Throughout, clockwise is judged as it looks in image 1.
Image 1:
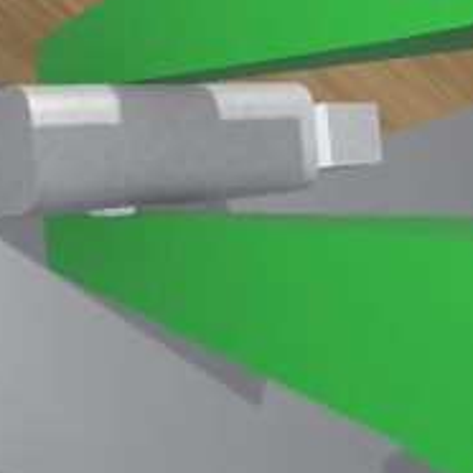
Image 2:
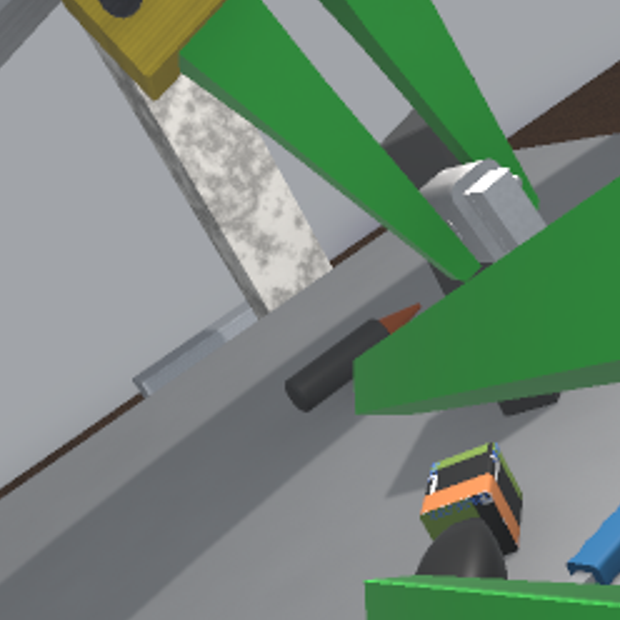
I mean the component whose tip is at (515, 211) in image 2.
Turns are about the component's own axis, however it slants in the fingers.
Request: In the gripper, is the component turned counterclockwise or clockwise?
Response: Counterclockwise
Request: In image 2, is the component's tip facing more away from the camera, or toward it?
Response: Toward
